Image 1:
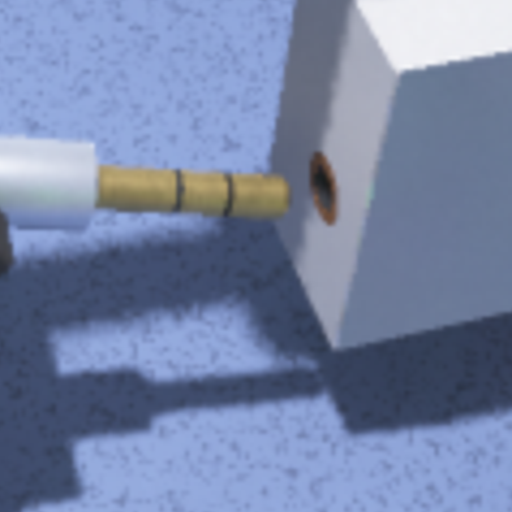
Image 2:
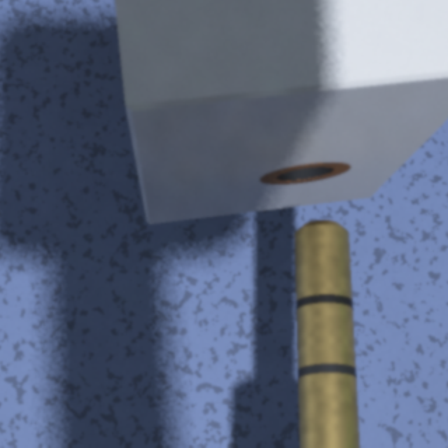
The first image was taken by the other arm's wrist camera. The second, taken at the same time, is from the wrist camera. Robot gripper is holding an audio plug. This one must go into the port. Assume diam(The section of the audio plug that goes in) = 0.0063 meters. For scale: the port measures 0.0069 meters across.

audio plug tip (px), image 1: [284, 198]
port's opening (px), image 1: [323, 188]
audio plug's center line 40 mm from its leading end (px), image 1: [15, 183]
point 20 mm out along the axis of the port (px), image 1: [195, 214]
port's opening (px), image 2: [305, 173]
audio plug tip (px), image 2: [321, 226]
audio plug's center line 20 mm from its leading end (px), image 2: [328, 403]
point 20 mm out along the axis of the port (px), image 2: [330, 345]
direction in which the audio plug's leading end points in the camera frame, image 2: [-0.01, -0.89, 0.46]
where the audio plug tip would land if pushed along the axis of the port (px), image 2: [313, 171]
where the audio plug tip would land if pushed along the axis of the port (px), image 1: [326, 189]
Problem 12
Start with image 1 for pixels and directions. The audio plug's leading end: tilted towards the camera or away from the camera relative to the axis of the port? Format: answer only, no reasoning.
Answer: away
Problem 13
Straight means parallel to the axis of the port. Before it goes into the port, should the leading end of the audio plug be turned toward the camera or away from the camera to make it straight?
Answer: toward
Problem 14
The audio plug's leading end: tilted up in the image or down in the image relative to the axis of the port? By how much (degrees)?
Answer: down, 13 degrees
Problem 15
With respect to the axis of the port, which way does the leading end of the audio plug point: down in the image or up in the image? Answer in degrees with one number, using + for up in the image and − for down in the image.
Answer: -13
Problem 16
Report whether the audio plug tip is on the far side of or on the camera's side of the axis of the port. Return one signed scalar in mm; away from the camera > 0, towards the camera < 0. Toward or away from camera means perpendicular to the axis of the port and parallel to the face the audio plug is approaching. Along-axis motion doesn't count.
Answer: -1.0
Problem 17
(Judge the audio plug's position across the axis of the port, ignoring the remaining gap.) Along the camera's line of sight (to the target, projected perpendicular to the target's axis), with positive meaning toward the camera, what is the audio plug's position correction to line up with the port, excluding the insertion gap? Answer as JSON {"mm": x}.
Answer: {"mm": -1.0}
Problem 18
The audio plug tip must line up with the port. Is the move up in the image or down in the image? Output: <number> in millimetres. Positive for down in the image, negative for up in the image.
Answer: -0.3
